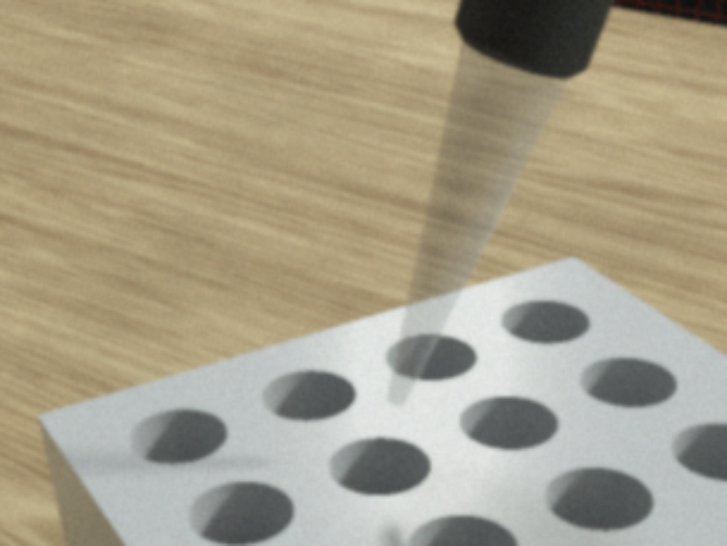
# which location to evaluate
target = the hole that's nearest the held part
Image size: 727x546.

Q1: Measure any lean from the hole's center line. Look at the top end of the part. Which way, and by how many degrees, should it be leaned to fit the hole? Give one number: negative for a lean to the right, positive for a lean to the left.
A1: +17°

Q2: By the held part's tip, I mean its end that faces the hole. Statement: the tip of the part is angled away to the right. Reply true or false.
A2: false

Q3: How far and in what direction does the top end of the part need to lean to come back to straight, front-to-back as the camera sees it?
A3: 4° toward the camera

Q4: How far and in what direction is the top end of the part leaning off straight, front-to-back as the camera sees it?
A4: 4° away from the camera

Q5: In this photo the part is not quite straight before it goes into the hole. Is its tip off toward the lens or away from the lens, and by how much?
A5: Toward the lens, 4°

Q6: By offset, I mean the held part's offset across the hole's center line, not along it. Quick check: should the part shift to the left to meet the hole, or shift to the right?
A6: It should shift to the left.

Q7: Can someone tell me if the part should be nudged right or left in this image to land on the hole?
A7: It should be nudged left.

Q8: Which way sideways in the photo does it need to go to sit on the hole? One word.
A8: left

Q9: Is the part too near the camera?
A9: No
